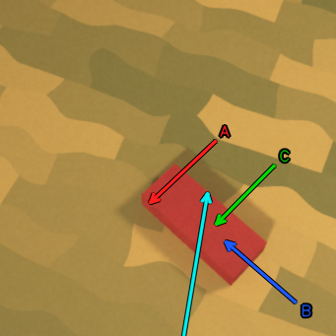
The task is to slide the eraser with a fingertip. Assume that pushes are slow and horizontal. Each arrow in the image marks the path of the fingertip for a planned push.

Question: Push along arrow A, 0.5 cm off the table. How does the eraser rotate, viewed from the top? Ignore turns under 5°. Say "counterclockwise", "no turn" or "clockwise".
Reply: counterclockwise
